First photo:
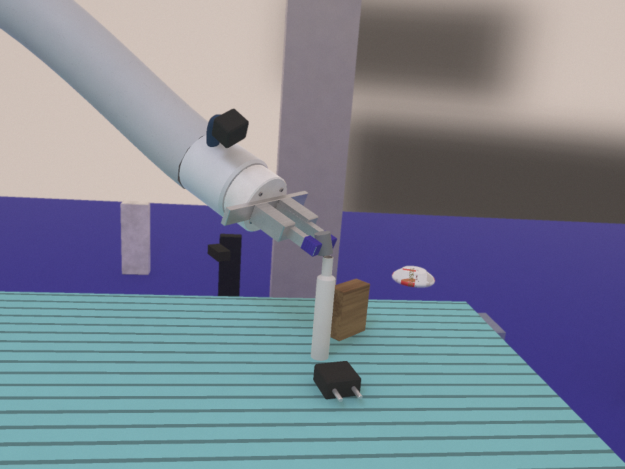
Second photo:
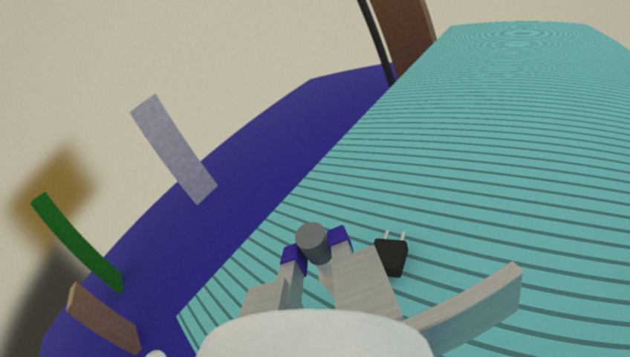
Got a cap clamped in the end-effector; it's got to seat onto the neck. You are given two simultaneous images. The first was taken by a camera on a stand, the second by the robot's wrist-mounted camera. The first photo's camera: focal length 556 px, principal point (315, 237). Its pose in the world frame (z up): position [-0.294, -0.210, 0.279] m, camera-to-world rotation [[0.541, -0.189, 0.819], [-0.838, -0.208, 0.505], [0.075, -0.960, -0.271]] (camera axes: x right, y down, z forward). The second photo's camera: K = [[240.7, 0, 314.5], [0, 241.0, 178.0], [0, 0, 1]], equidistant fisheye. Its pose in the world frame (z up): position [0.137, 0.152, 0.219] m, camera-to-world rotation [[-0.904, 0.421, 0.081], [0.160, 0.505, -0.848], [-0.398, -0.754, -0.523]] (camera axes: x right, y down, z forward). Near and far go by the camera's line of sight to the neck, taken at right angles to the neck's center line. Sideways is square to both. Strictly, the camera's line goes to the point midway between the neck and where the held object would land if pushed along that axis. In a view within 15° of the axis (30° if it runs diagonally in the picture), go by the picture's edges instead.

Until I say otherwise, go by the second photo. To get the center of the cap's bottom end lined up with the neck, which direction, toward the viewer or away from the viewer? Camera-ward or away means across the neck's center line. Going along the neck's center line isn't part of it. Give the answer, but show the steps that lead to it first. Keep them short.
The second photo: bottom at (320, 253), neck at (318, 255)
The first photo: bottom at (325, 253), neck at (328, 256)
Let g be the gap along the axis, d the offset away from the second photo's camera, and s the offset to the right in the second photo
s ≈ 1.9 mm
In the second photo it looks 0.1 mm out along the axis: 0.68 g + 0.74 d - 0.01 s = 0.1
In the first photo it looks 3.0 mm out along the axis: 0.95 g - 0.07 d - 0.29 s = 3.0
Solving: g = 3.5 mm, d = -3.1 mm
Final answer: Away
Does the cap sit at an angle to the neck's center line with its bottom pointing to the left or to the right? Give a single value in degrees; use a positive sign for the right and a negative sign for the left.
-2
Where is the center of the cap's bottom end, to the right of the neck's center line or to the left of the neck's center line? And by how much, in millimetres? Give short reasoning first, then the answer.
Bottom at (320, 253), neck at (318, 255)
Gap along the axis ≈ 3.5 mm
Pushed straight on, it lands at (322, 256)
Its miss has a component of 3.1 px to the right
Scale that way ≈ 1.67 px/mm
Offset = 3.1 / 1.67 = 1.9 mm
Final answer: 1.9 mm right
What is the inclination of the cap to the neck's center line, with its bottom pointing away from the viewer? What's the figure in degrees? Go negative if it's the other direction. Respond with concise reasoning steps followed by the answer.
If it were straight, the cap would be seen about 43° from end-on
It's seen about 31° from end-on
Its top leans 43 - 31 = 12° toward the viewer, so its bottom points away from the viewer
Final answer: 12
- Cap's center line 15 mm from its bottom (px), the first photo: (323, 239)
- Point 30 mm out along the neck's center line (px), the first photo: (330, 227)
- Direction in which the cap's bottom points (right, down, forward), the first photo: [0.13, 0.96, 0.24]
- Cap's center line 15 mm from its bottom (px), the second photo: (313, 240)
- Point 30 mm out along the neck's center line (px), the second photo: (295, 223)
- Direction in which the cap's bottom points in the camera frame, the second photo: [0.28, 0.68, 0.68]
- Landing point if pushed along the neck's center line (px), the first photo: (324, 256)
